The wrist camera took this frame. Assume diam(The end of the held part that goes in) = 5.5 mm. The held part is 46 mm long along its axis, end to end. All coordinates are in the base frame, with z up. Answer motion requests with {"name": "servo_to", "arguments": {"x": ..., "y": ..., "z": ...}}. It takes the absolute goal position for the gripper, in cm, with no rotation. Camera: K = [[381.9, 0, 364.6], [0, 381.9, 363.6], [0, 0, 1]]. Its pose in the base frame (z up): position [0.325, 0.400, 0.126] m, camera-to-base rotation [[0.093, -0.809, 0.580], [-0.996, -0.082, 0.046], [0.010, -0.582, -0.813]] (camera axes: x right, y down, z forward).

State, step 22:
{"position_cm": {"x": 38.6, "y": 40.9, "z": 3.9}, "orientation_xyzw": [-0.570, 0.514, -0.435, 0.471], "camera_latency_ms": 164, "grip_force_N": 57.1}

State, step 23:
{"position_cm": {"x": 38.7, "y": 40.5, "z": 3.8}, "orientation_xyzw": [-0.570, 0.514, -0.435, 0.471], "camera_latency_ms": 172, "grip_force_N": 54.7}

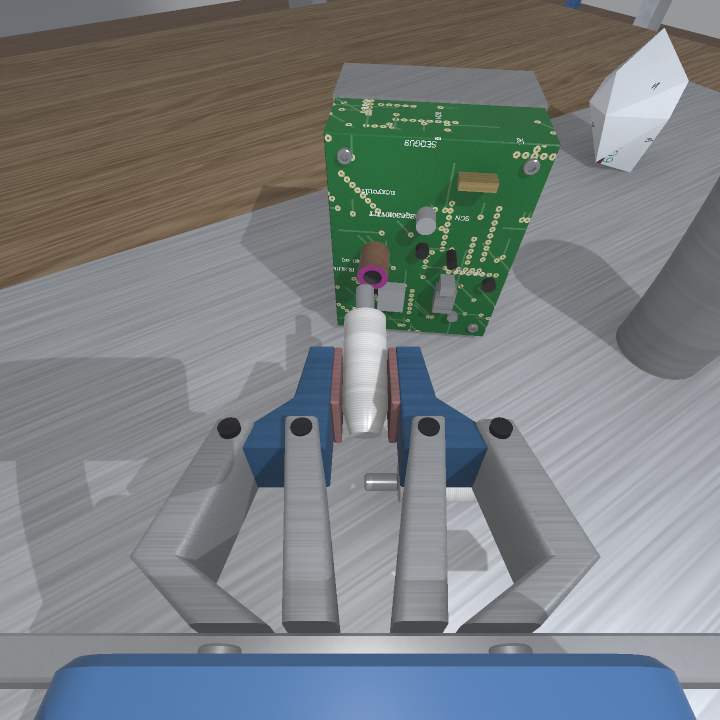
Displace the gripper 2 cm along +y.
{"name": "servo_to", "arguments": {"x": 38.7, "y": 42.5, "z": 3.8}}
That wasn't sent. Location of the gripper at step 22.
{"x": 38.6, "y": 40.9, "z": 3.9}
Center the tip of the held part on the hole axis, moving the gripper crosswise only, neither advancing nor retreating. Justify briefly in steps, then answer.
Now at {"x": 38.7, "y": 40.5, "z": 3.8}
Move by {"x": 0.0, "y": -0.2, "z": -0.2}
x: 38.7 + 0.0 = 38.7
y: 40.5 - 0.2 = 40.3
z: 3.8 - 0.2 = 3.6
Answer: {"name": "servo_to", "arguments": {"x": 38.7, "y": 40.3, "z": 3.6}}
